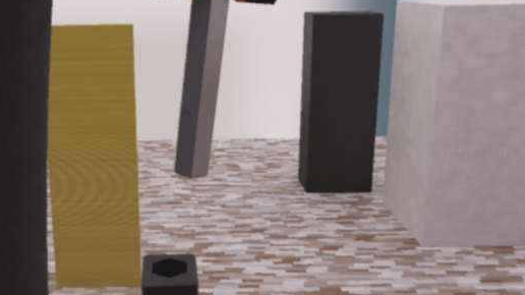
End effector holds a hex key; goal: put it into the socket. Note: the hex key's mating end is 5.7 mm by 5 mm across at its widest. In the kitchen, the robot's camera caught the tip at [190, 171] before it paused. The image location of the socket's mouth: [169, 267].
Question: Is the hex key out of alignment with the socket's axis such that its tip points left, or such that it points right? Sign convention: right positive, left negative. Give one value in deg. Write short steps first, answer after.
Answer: Tip at [190, 171]
20 mm back along its center line: [205, 38]
If it were straight, that would be at [188, 36]
The difference has a component of 16.9 px right
At about 7.25 px/mm, that's 16.9 / 7.25 = 2.3 mm
Its tail end leans asin(2.3 / 20) = 7° that way, so its tip points left
So: -7

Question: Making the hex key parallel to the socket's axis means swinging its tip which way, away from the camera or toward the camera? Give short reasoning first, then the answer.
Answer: Tip at [190, 171]
20 mm back along its center line: [205, 38]
If it were straight, that would be at [188, 36]
The difference has a component of 1.0 px toward the camera
At about 1.1 px/mm, that's 1.0 / 1.1 = 0.9 mm
Its tail end leans asin(0.9 / 20) = 3° that way, so its tip points away from the camera
So: toward

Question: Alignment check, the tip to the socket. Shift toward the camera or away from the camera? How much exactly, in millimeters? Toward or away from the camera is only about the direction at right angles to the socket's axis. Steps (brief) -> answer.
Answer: Tip at [190, 171], socket at [169, 267]
Gap along the axis ≈ 16.3 mm
Pushed straight in, it lands at [191, 268]
Its miss has a component of 1.7 px toward the camera
Scale that way ≈ 3.19 px/mm
Offset = 1.7 / 3.19 = 0.5 mm
So: 0.5 mm away

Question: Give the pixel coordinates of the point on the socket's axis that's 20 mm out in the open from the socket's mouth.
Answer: [166, 146]

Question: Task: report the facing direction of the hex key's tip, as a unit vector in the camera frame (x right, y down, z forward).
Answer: [-0.10, 0.93, 0.35]

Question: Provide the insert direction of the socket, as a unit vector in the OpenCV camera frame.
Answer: [0.02, 0.95, 0.31]
